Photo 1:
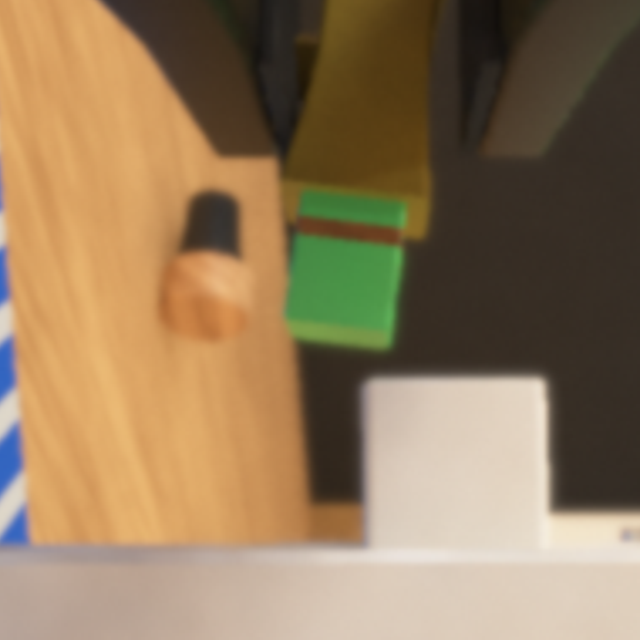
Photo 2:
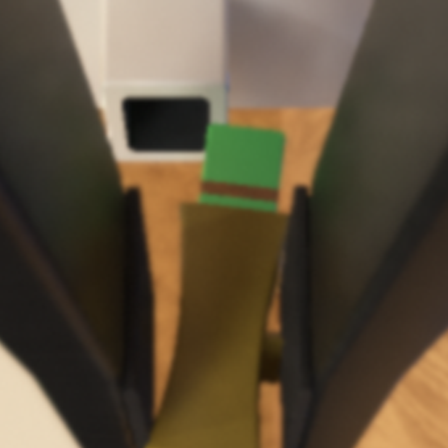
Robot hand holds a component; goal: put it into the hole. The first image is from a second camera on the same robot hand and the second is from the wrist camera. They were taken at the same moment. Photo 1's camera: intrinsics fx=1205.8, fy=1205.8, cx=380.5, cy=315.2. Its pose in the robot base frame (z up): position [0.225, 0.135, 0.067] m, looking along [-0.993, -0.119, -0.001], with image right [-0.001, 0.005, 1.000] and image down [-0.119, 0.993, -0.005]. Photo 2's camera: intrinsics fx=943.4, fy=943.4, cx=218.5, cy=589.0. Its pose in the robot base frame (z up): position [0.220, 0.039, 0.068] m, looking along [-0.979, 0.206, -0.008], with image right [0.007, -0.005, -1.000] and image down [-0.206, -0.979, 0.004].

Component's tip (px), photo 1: (337, 334)
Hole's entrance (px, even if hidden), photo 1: (449, 388)
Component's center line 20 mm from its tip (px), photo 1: (364, 139)
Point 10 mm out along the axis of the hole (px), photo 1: (447, 287)
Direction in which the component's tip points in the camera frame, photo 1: [-0.13, 0.97, -0.20]
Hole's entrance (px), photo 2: (167, 125)
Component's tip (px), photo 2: (246, 148)
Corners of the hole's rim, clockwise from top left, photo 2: (121, 97), (208, 97), (208, 151), (129, 151)
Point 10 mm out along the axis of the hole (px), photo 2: (166, 192)
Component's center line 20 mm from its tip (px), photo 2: (228, 289)
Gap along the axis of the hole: 5.0 mm
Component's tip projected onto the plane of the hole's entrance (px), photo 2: (246, 115)
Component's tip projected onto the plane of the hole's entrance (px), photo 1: (337, 386)

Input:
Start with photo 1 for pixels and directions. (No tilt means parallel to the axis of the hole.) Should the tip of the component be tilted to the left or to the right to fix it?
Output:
The tip should be tilted to the right.

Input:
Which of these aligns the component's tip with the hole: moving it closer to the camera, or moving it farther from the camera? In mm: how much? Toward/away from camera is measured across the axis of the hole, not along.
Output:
2.3 mm farther

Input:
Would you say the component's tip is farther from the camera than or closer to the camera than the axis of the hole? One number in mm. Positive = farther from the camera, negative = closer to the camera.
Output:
-2.3

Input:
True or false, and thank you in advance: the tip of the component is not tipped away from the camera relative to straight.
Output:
True

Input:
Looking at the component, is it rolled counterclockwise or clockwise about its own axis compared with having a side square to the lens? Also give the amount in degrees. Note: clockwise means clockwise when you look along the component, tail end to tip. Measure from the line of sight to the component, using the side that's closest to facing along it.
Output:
3 deg clockwise
